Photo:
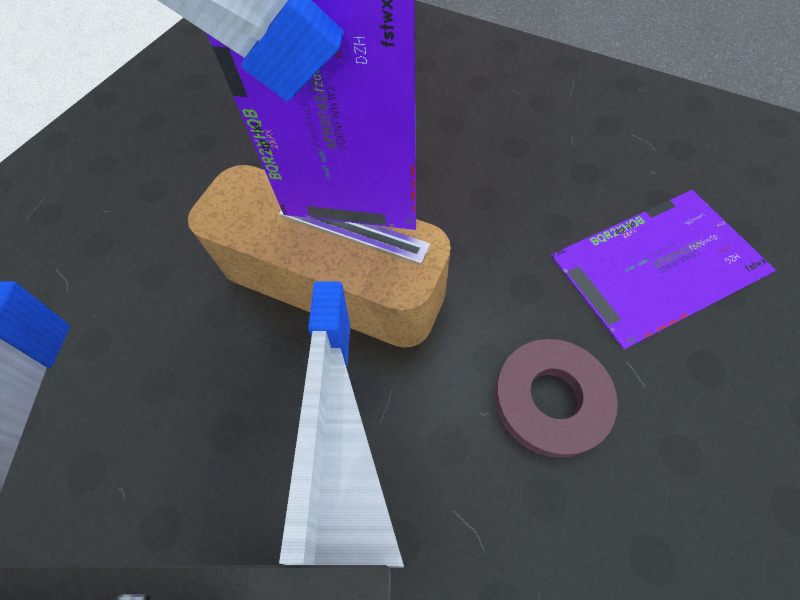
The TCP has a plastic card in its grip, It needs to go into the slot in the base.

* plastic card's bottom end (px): (348, 221)
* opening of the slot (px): (352, 227)
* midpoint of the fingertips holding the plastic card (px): (318, 57)
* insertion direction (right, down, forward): [0.04, 0.46, 0.89]
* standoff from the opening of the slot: 0.6 mm
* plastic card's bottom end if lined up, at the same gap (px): (352, 226)
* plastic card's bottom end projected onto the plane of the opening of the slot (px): (349, 222)
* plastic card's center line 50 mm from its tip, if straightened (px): (326, 119)
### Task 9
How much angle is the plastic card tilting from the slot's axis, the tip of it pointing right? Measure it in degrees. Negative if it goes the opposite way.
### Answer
0
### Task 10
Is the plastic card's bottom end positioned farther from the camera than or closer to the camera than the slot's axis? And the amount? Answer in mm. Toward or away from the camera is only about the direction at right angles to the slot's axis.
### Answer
farther, 2.6 mm
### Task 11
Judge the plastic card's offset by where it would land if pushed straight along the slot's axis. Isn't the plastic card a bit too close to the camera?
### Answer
No
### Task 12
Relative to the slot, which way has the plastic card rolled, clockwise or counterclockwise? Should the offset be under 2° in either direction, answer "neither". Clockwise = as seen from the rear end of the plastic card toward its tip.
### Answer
counterclockwise
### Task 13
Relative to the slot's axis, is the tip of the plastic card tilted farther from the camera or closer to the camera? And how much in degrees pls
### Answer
0°
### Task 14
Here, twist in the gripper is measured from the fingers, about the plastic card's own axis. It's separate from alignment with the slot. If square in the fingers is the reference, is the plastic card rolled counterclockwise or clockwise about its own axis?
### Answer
clockwise
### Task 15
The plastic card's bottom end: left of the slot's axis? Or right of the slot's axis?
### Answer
left
